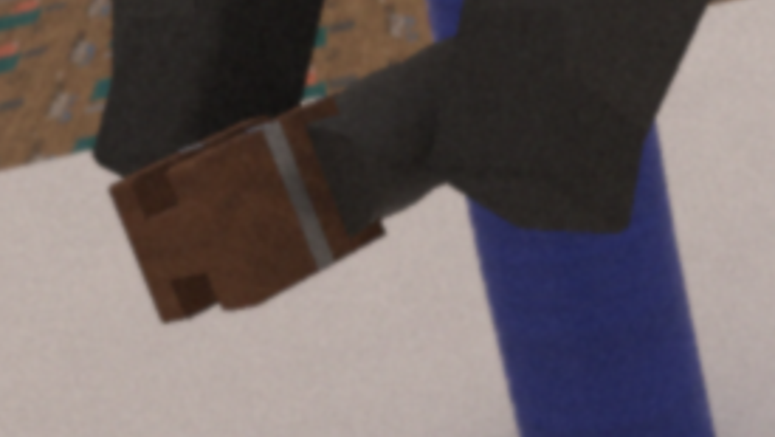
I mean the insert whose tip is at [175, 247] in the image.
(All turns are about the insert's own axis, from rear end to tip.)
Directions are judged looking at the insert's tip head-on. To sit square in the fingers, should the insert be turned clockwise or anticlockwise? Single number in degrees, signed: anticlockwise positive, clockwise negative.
-15
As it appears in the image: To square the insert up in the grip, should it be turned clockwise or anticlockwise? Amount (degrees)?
clockwise, 15°
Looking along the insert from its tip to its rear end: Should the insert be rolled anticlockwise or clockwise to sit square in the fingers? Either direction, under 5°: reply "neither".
clockwise
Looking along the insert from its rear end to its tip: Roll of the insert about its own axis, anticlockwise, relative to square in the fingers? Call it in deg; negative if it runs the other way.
-15
